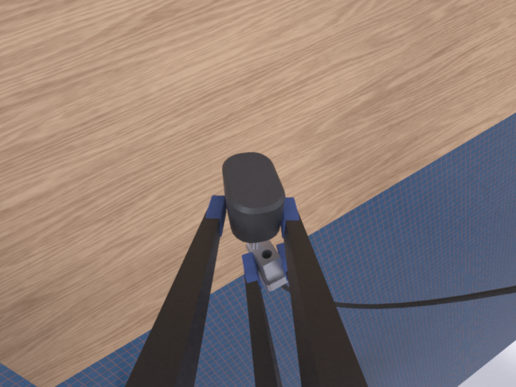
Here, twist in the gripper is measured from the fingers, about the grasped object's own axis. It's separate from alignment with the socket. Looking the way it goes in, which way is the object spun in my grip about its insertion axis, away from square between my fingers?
Counterclockwise

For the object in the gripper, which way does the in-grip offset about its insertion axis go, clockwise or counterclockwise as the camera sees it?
counterclockwise

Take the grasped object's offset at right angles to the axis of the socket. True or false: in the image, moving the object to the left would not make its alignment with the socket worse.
False

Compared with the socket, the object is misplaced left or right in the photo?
Left

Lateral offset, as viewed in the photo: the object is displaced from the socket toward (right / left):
Left

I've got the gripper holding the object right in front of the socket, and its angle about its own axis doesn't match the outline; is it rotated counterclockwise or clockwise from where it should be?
It's rotated 12° clockwise from where it should be.

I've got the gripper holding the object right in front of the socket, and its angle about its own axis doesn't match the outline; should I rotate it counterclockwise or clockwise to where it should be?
Rotate it 12° counterclockwise.

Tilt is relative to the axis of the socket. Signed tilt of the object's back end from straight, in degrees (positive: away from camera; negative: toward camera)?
-9°

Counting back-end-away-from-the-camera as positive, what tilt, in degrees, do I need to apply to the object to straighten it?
9 degrees

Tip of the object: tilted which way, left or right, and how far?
12° to the left
